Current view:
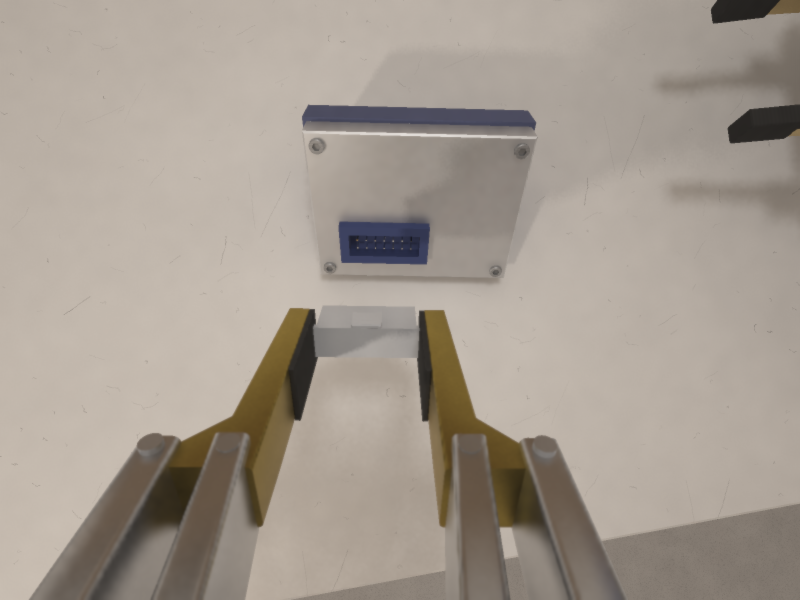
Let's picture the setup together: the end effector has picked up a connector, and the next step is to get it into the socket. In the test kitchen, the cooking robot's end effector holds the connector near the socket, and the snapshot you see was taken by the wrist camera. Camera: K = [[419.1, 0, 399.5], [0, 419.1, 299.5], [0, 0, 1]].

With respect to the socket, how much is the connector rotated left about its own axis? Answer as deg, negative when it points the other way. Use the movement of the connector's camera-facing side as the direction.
0

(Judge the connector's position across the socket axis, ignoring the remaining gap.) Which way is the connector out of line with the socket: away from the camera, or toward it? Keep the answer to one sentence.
It is out of line toward the camera.

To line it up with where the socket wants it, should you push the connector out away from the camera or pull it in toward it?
Push out

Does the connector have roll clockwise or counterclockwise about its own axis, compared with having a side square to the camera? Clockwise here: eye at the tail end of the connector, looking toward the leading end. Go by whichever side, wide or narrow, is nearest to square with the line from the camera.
Counterclockwise

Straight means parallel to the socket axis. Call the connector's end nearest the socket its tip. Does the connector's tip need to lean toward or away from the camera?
It needs to lean toward the camera.

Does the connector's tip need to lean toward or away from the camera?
It needs to lean toward the camera.

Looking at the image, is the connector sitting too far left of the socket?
Yes

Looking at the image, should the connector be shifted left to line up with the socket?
No
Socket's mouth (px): (384, 246)
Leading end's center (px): (369, 318)
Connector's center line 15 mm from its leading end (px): (366, 342)
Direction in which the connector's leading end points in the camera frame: [-0.01, -0.47, 0.88]
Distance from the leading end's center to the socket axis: 7.6 mm
